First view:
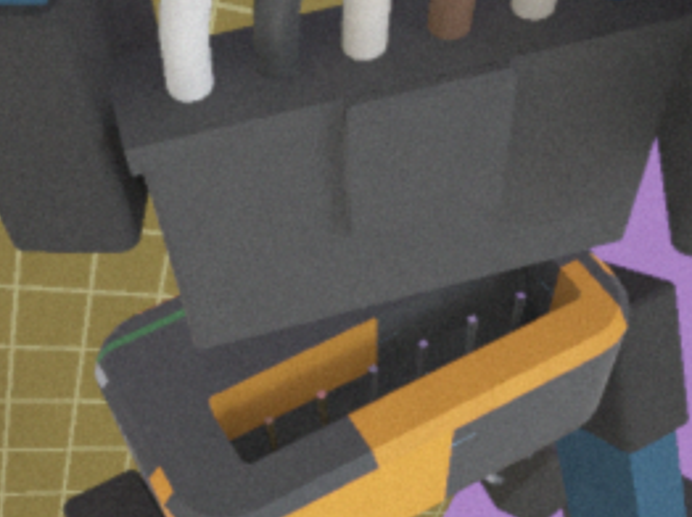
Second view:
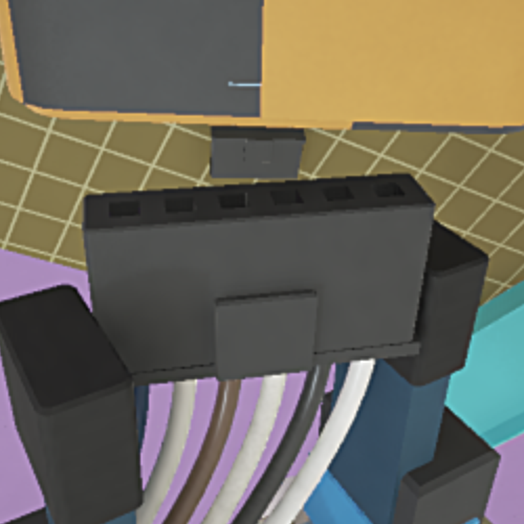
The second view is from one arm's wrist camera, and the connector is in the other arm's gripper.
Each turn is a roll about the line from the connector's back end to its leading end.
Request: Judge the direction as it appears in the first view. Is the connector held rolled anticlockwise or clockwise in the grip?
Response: anticlockwise
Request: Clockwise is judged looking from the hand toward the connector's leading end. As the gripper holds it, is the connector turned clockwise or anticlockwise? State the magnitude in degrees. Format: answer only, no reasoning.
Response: anticlockwise, 19°
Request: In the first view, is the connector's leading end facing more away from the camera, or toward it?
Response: away
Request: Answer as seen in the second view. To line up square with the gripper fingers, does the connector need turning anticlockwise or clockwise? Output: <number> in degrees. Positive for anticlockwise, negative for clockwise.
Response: 19
